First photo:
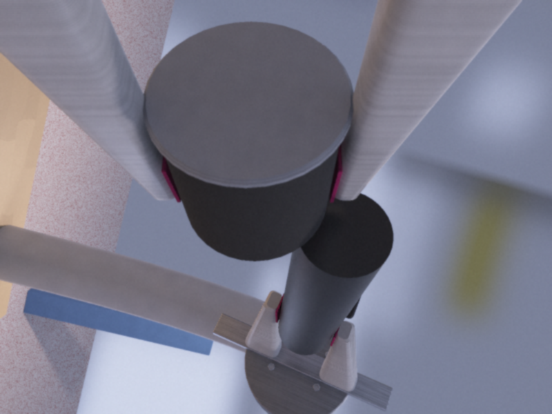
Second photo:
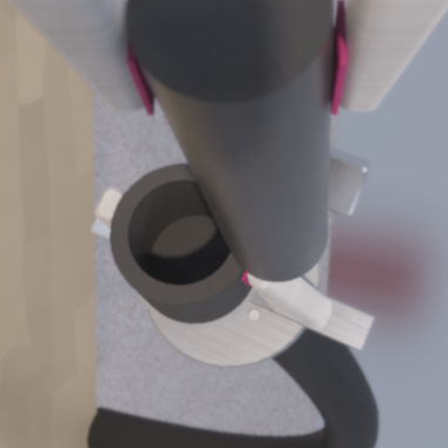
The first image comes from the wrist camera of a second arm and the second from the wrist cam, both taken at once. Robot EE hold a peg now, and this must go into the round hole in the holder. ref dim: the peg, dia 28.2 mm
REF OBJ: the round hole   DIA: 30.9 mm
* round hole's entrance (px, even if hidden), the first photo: (256, 194)
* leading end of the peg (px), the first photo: (345, 231)
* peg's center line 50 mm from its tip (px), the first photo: (322, 284)
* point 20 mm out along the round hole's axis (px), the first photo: (258, 225)
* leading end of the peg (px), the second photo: (277, 232)
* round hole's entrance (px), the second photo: (181, 231)
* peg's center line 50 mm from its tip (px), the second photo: (265, 176)
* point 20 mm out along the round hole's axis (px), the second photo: (172, 212)
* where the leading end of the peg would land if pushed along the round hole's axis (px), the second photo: (277, 236)
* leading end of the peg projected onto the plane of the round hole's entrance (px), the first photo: (347, 224)
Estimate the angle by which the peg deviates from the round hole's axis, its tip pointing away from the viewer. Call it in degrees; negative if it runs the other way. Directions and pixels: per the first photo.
-1
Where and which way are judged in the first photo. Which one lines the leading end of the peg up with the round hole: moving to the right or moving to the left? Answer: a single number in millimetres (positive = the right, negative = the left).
-26.7
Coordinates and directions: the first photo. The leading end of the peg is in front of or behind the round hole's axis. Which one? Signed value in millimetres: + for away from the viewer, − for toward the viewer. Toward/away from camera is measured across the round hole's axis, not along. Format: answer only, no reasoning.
-6.6
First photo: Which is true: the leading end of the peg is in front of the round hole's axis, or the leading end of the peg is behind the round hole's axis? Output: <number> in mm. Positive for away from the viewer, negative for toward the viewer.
-6.6
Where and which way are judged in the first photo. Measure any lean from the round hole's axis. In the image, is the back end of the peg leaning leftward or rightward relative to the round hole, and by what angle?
Leftward, 2°
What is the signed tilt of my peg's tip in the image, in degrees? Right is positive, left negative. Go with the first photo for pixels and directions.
2°
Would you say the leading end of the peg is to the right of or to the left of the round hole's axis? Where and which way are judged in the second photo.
right
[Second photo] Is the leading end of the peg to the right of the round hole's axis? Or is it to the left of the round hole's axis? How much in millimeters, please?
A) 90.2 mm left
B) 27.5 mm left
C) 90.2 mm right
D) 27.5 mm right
D
